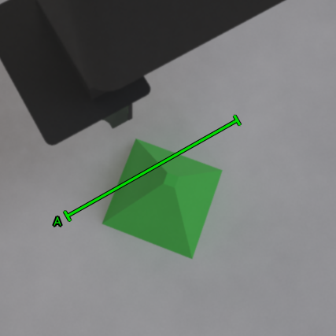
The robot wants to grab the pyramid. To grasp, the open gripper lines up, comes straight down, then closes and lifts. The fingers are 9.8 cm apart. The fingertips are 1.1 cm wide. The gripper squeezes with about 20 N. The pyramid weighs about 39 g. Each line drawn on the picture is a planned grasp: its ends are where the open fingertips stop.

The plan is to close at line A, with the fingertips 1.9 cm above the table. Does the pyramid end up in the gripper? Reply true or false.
false
